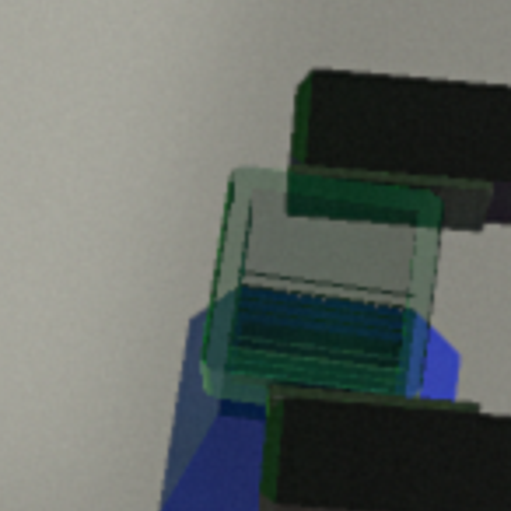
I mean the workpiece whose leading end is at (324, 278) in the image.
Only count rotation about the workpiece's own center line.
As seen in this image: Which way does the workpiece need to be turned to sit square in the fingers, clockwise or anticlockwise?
anticlockwise
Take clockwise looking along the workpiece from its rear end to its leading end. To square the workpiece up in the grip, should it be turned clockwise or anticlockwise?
clockwise
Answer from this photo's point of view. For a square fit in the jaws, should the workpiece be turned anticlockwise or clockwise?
anticlockwise
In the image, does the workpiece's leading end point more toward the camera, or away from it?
toward
